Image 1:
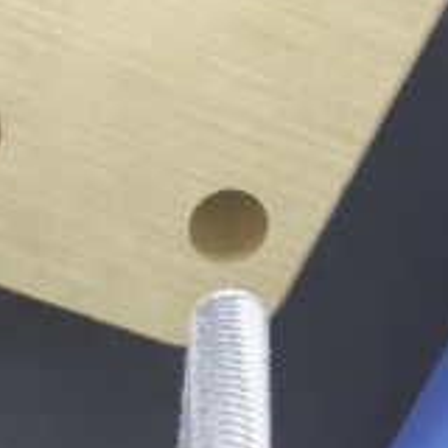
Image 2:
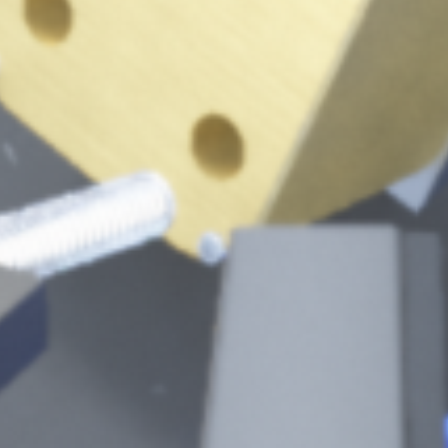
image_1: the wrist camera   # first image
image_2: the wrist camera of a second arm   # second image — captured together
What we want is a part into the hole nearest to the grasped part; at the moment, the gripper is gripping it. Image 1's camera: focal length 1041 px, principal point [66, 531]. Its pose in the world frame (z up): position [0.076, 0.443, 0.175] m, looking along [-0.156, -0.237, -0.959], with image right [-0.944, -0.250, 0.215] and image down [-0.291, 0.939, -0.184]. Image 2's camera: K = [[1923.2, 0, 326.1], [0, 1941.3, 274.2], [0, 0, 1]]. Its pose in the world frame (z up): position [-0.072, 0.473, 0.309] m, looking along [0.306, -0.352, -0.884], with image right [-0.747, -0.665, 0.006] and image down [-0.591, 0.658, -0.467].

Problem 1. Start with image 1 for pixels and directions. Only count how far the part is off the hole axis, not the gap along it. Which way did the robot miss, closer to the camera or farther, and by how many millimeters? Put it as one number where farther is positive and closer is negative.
+5.1 mm
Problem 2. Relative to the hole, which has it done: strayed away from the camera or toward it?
away
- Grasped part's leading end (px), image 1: [229, 322]
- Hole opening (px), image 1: [228, 227]
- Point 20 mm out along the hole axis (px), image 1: [234, 300]
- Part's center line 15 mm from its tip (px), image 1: [226, 386]
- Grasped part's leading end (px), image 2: [151, 203]
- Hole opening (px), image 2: [217, 147]
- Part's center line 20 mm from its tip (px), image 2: [59, 233]
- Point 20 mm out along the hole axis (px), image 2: [138, 176]
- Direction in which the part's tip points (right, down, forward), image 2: [0.59, -0.25, 0.77]
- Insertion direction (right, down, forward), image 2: [0.54, -0.27, 0.80]
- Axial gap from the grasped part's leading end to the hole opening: 16.2 mm
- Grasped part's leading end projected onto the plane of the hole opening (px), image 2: [214, 178]
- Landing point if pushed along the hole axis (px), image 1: [225, 262]
